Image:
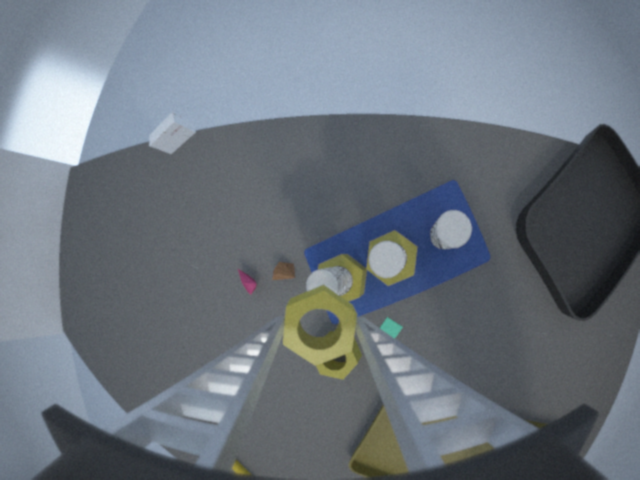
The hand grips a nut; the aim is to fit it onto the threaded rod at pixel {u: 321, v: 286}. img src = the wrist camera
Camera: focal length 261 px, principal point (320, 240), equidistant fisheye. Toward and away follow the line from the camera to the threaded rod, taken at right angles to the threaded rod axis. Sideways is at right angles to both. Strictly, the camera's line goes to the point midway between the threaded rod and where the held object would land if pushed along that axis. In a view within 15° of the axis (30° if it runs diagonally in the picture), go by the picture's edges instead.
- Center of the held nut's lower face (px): (319, 319)
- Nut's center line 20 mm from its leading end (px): (319, 329)
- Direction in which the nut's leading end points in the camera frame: [0.00, 0.00, 1.00]
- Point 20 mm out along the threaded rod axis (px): (310, 290)
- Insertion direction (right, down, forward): [0.35, 0.05, 0.94]
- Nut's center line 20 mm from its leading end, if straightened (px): (306, 327)
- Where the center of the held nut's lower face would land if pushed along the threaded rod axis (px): (329, 312)

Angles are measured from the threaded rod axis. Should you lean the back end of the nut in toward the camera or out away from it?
away

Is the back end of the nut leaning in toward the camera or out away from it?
toward
